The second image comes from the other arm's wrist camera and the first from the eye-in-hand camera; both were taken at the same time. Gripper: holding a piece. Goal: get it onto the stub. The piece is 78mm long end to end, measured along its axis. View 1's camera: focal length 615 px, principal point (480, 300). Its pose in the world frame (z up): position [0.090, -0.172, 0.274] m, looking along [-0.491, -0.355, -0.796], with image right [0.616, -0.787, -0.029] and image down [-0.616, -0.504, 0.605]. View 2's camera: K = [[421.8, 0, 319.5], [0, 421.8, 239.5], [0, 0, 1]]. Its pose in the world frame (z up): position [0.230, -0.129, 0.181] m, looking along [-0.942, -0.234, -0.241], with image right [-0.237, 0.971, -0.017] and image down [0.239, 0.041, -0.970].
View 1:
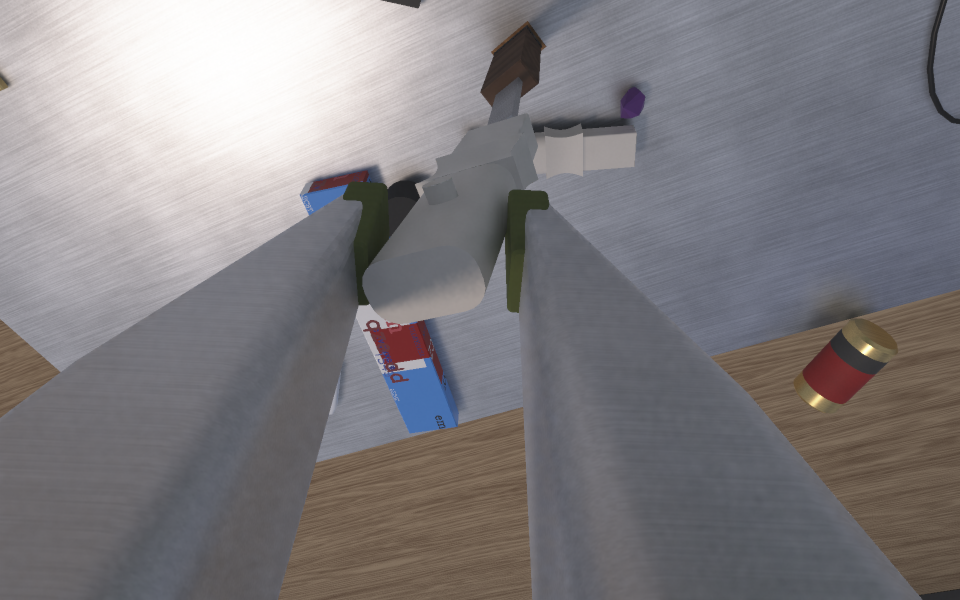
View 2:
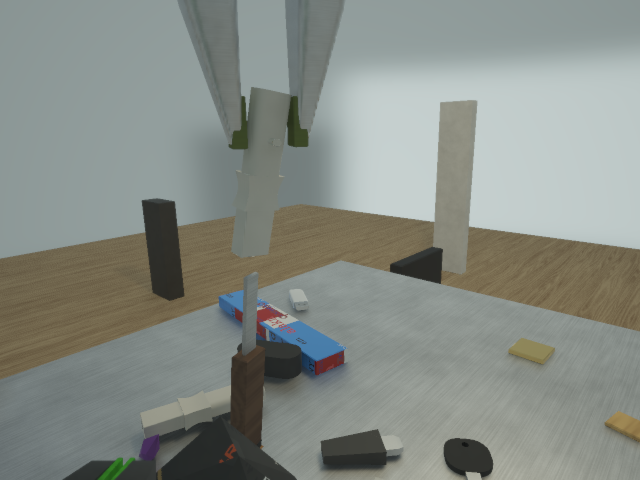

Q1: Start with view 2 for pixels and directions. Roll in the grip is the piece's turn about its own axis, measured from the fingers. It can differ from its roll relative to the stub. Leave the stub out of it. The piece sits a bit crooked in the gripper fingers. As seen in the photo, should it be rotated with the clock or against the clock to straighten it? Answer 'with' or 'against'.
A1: with
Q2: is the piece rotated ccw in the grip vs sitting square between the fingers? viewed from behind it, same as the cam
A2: yes
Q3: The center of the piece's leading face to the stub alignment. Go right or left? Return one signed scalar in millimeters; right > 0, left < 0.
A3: 1
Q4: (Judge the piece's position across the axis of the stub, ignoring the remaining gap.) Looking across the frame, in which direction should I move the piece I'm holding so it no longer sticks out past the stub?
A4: To the right.
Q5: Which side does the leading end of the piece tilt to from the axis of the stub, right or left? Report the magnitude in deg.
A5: 6° left
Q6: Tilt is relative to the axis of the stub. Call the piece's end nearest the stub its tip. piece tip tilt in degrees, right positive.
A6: -6
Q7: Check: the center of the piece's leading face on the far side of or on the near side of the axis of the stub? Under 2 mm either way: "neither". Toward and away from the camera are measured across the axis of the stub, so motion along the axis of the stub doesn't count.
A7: neither
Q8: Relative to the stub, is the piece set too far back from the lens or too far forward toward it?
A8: Too far forward toward the lens, 1 mm.
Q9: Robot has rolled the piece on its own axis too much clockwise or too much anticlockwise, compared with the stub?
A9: clockwise
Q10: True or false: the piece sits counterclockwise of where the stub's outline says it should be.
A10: False.
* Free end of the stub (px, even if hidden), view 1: (500, 129)
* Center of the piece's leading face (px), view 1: (502, 139)
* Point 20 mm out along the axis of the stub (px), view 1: (494, 154)
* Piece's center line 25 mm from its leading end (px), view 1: (485, 171)
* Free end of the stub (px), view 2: (251, 274)
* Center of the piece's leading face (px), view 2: (249, 253)
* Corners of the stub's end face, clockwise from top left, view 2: (245, 276), (255, 271), (256, 272), (247, 277)
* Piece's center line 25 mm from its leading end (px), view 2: (256, 204)
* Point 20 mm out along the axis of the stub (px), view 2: (252, 236)
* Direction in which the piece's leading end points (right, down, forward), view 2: [-0.17, 0.95, 0.27]
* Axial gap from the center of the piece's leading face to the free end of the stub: 12 mm
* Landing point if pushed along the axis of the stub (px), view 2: (249, 275)
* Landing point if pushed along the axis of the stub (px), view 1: (505, 125)
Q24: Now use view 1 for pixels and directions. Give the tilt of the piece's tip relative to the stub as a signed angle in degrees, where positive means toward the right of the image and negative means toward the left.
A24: +5°
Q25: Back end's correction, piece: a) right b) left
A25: a
